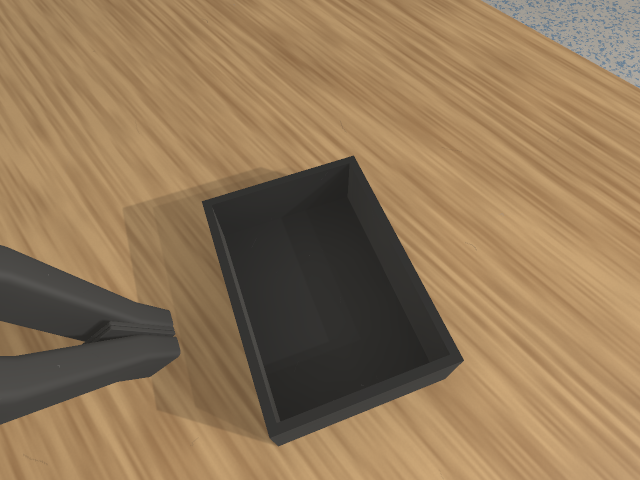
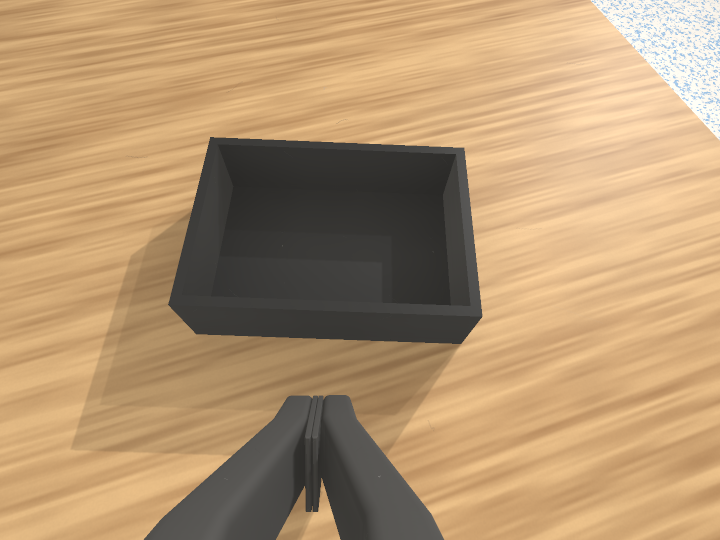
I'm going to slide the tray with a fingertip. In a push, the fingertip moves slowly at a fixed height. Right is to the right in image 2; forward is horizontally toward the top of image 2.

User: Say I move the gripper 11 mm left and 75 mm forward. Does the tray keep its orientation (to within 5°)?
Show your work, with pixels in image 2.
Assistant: The push goes from [318, 425] to [300, 245].
In image 2, it goes mostly up.
The center of mass is at [333, 244].
The push's line passes left of the center of mass.
Pushing up, left of the center of mass, turns it clockwise.
Answer: No.

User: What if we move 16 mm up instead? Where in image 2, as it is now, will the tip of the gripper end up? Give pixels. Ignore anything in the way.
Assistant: [315, 419]

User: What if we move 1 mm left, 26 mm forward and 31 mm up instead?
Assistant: [311, 328]

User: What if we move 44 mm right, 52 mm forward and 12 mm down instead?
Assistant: [426, 306]

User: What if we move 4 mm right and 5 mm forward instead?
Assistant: [330, 410]
